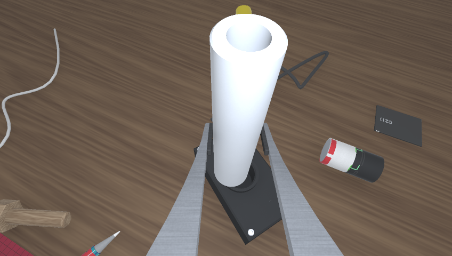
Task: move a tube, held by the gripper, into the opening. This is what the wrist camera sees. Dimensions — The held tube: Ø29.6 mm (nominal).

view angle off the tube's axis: 21°
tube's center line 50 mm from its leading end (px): (234, 144)
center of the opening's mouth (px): (240, 172)
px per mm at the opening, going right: 1.0
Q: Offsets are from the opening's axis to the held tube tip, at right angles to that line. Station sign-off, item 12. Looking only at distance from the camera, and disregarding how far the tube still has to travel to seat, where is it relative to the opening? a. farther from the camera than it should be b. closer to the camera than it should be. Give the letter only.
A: b
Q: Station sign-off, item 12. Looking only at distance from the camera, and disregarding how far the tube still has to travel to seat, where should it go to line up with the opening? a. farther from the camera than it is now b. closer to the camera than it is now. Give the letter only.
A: a
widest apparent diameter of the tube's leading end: 34 px
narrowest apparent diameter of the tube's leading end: 32 px
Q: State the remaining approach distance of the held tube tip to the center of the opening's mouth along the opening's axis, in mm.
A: Hard to tell from this far: roughly 32 to 58 mm. A closer look would help.
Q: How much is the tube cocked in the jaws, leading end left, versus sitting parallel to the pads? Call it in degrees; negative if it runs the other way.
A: 2
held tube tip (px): (231, 170)
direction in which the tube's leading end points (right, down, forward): [-0.03, 0.52, 0.86]
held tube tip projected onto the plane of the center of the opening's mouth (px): (229, 184)
